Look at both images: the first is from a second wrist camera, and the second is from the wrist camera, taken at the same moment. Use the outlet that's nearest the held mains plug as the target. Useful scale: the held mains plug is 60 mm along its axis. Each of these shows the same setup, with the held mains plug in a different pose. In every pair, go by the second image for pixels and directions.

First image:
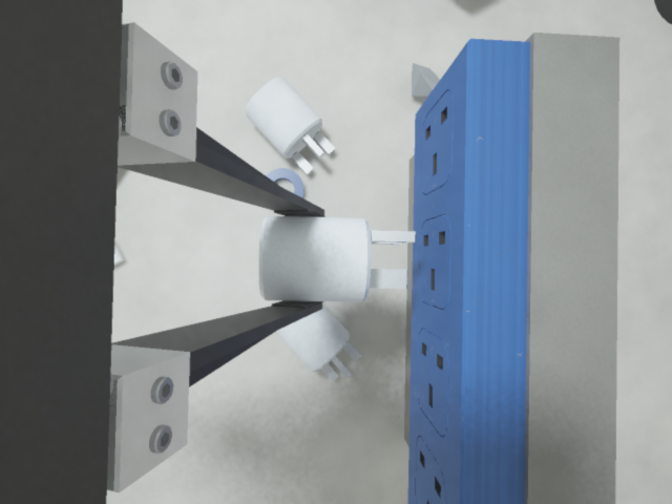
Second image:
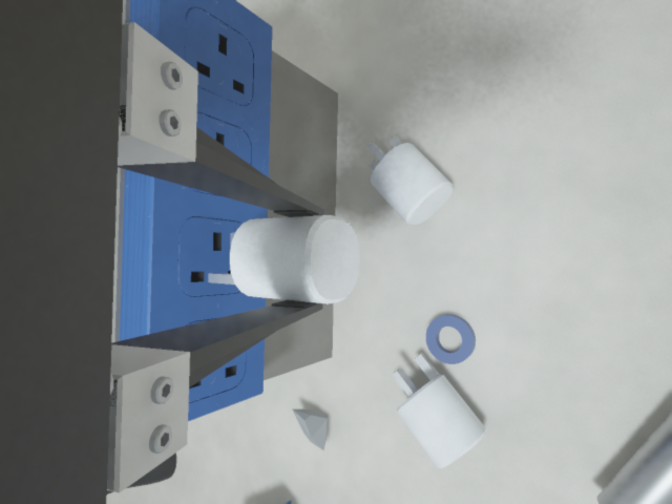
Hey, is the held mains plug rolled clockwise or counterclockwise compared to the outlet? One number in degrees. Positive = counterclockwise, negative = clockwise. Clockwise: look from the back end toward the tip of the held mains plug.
0
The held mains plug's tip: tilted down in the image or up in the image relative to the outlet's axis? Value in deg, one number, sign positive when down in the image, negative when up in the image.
0
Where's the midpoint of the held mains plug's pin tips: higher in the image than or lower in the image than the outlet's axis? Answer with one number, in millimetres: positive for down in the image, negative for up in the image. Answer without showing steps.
0
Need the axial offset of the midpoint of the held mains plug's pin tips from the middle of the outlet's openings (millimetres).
11 mm

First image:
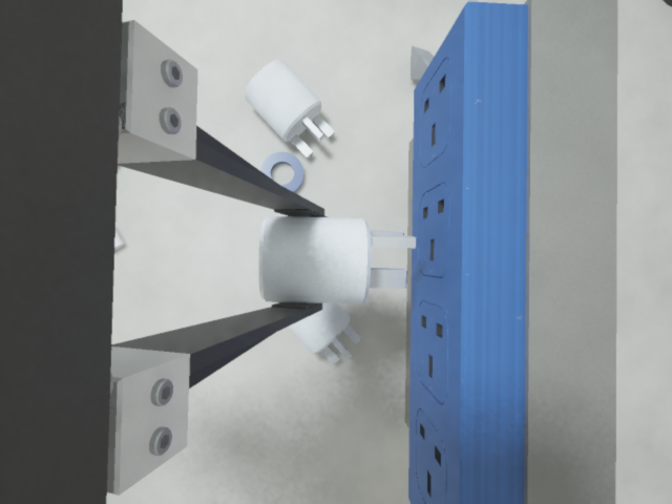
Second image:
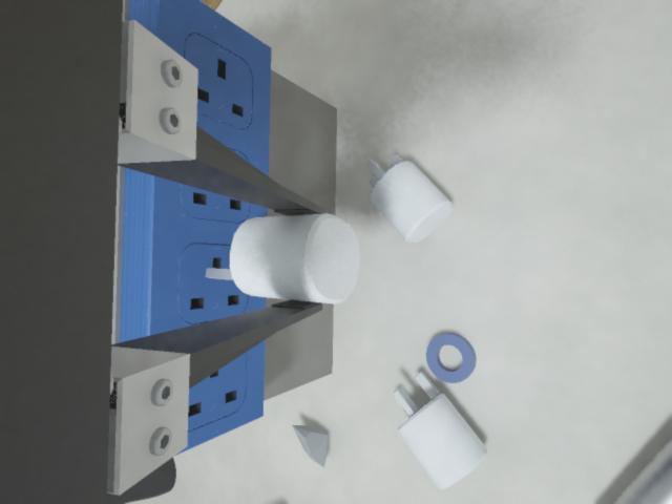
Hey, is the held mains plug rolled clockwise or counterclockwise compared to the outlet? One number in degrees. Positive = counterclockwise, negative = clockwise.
-9
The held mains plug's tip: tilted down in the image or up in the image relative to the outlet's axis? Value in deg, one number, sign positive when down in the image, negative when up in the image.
0
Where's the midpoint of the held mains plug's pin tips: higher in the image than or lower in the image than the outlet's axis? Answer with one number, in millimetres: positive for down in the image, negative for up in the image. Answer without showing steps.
-12
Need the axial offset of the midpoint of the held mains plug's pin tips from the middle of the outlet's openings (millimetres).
11 mm

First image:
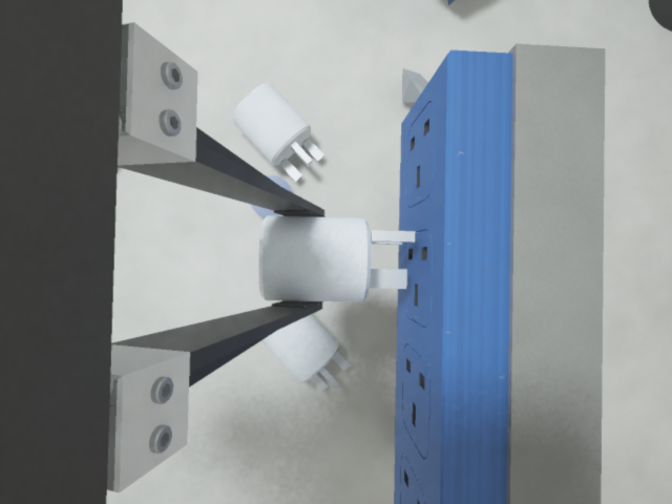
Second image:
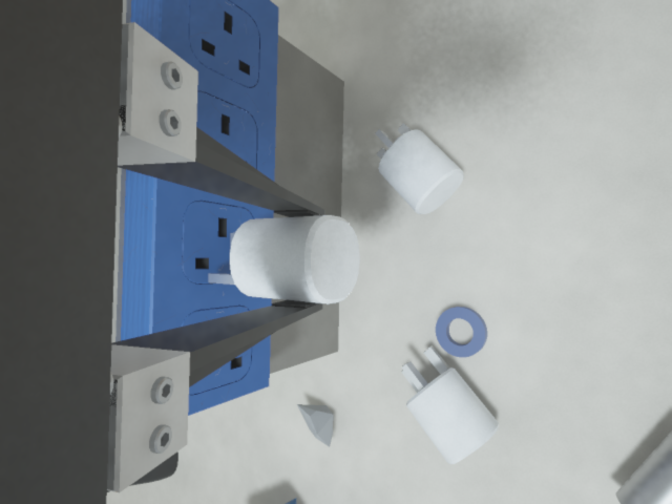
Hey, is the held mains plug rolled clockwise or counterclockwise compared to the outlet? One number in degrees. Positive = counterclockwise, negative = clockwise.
0
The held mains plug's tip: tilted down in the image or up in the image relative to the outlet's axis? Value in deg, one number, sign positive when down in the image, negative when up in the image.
0
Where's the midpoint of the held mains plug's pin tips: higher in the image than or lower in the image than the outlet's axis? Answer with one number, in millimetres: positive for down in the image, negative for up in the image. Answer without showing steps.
7
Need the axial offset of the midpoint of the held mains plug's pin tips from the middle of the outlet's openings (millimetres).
3 mm
